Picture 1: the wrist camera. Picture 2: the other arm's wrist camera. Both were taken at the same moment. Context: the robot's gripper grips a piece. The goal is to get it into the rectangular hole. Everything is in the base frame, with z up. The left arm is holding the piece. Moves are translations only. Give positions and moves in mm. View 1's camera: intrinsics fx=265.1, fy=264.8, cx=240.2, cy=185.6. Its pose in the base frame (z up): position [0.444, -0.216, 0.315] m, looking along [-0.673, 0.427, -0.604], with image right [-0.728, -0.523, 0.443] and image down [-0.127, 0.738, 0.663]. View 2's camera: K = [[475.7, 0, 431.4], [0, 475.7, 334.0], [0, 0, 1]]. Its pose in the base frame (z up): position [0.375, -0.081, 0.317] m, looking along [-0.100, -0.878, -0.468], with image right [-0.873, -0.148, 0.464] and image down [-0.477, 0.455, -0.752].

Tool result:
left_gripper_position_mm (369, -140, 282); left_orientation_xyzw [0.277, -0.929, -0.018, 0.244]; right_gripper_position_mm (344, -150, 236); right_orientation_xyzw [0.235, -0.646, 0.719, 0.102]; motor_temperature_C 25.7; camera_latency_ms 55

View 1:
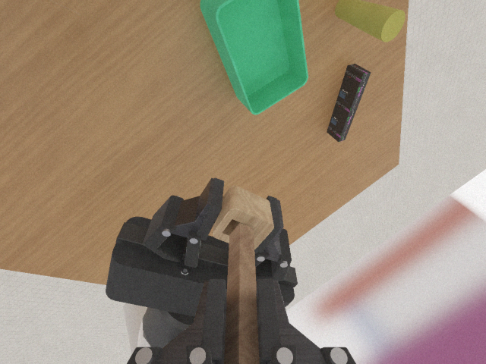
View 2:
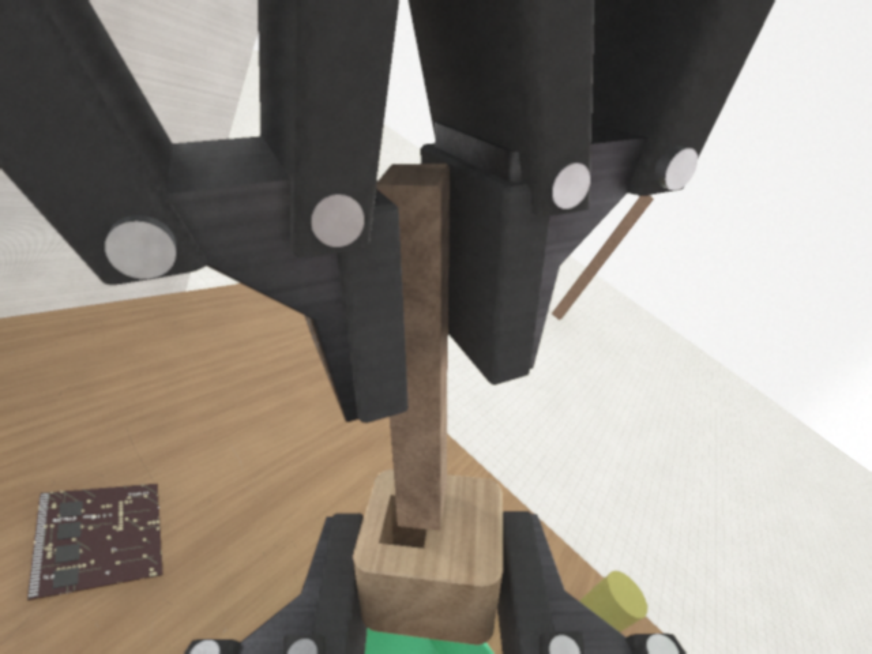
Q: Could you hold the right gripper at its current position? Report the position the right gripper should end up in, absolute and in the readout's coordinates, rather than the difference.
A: (344, -150, 236)

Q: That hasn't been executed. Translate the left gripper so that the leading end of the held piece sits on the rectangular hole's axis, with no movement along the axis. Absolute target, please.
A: (371, -138, 281)
